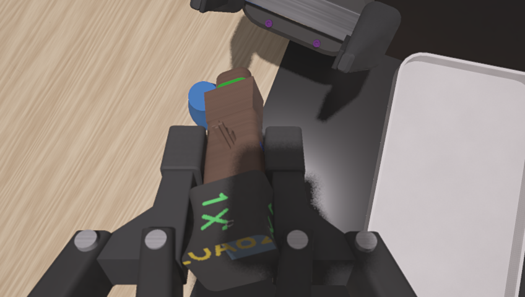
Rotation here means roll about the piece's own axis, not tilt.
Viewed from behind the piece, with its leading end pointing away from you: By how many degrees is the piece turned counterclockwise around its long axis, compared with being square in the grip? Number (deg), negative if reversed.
19.9
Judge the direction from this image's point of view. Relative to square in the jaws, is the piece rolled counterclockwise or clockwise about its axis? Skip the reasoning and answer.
counterclockwise
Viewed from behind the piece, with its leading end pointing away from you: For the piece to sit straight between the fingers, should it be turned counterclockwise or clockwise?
clockwise
